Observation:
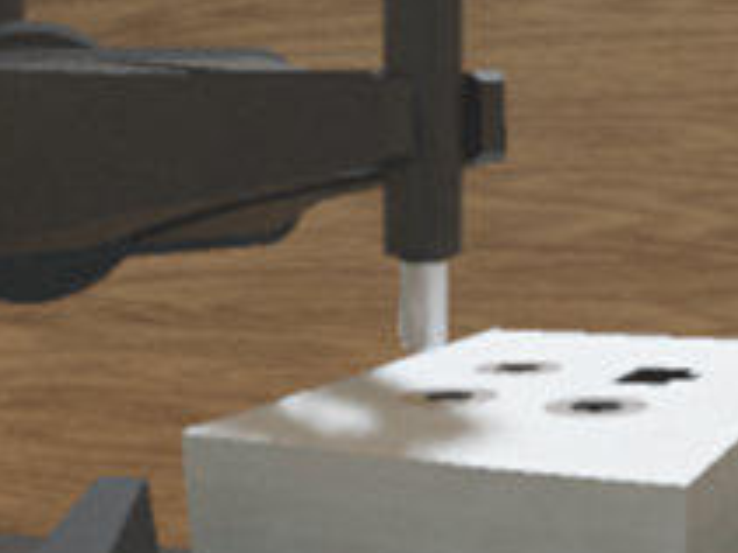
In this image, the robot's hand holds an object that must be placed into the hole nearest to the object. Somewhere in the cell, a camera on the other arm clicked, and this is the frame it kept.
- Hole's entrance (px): (448, 396)
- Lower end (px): (423, 348)
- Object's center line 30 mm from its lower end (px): (423, 84)
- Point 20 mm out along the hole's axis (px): (442, 218)
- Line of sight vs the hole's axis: 78°
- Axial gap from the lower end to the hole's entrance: 5.0 mm
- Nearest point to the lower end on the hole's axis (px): (447, 352)
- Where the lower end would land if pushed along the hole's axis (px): (425, 390)
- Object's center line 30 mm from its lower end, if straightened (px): (413, 85)
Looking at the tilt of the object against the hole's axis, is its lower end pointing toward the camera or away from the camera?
Away
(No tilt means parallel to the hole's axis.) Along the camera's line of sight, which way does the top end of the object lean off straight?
Toward the camera
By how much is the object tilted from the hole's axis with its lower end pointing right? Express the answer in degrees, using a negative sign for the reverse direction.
-2
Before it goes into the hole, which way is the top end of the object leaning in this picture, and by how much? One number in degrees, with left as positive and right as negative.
-2°
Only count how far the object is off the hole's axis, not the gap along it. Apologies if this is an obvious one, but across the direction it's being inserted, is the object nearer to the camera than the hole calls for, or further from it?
further
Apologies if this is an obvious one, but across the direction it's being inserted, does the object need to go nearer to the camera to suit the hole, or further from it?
nearer
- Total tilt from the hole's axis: 5°
